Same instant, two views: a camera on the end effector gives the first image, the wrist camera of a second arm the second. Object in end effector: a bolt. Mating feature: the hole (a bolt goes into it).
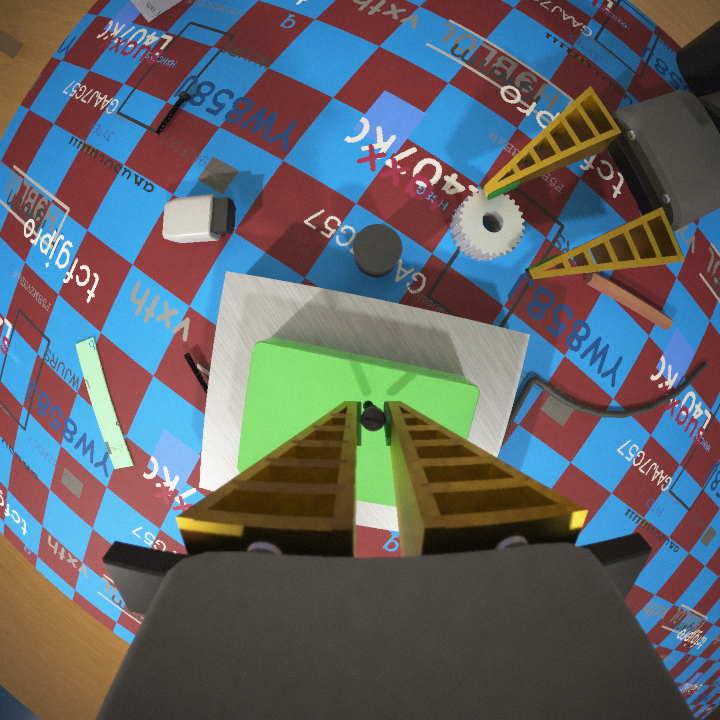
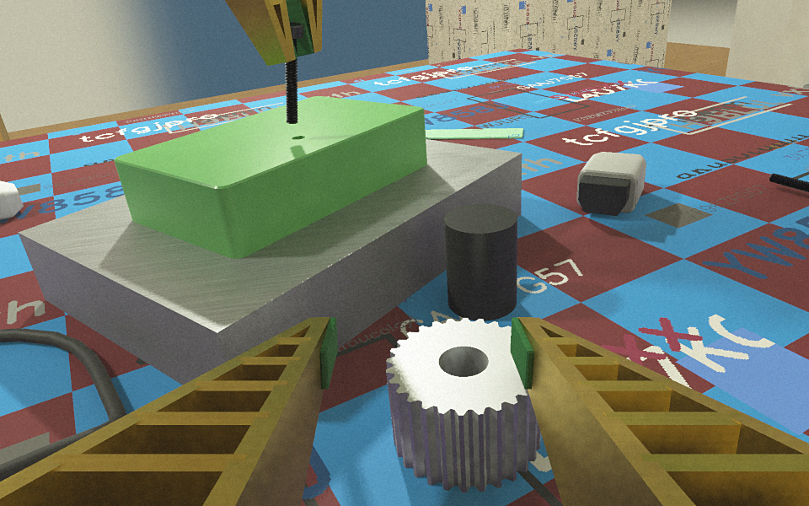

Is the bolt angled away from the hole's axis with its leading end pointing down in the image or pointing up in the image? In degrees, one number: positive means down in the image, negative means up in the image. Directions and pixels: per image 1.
+9

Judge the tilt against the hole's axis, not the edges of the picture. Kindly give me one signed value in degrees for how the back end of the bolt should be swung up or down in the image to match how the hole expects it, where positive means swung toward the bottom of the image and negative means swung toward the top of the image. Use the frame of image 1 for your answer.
+9°
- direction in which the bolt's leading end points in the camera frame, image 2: [-0.08, 0.86, 0.50]

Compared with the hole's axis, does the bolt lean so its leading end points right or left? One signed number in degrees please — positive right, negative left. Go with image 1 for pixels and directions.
+1

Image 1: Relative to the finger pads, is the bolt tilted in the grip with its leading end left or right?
right
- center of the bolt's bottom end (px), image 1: (373, 409)

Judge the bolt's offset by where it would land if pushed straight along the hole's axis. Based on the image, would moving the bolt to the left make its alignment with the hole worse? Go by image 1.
No

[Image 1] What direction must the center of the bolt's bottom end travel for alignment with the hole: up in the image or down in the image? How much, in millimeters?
0.1 mm up
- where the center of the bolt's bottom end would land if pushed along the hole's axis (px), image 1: (373, 406)
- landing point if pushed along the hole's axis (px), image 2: (294, 139)
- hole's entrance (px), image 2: (298, 137)
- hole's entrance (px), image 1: (368, 405)
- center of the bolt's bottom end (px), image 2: (292, 122)
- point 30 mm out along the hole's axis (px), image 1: (368, 428)
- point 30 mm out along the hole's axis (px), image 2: (283, 44)
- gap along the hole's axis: 5.8 mm
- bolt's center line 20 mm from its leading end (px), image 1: (373, 415)
